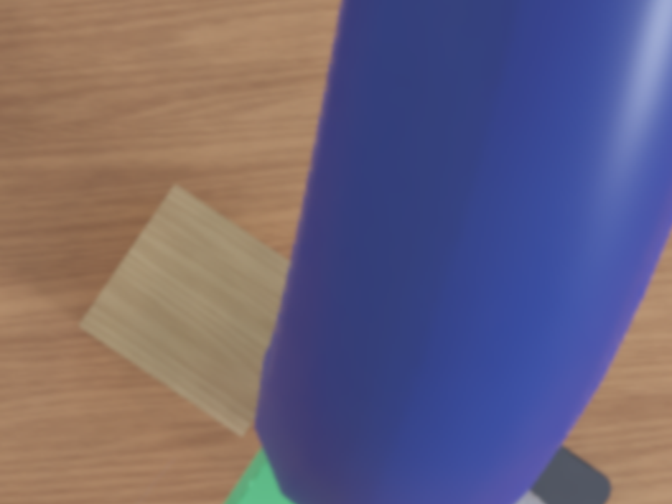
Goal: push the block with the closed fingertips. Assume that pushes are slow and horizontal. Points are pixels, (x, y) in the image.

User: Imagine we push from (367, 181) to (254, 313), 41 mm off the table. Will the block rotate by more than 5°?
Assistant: Yes
